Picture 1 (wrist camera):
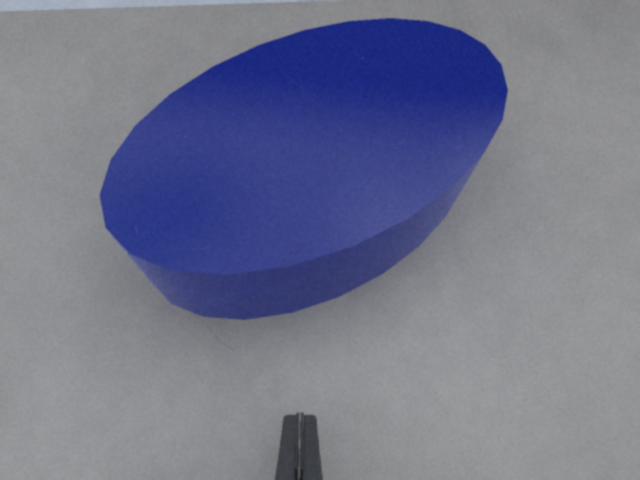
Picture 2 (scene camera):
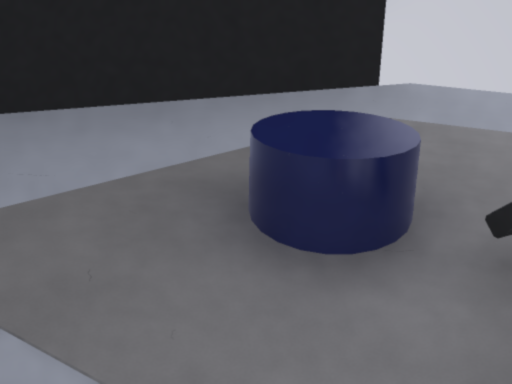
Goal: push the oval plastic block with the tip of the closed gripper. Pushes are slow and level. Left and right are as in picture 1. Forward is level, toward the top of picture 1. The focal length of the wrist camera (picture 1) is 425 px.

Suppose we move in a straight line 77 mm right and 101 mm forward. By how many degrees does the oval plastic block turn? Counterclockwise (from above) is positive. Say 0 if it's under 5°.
0
